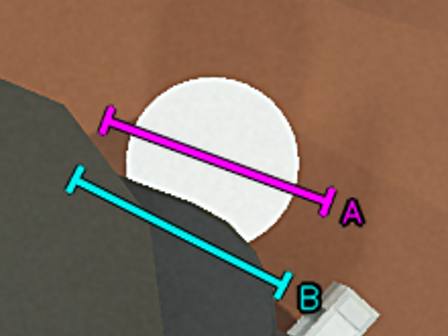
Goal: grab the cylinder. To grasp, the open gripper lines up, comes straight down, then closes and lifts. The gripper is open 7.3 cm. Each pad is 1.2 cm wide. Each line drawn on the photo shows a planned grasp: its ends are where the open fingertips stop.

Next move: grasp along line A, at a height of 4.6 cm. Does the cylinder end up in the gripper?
Yes.
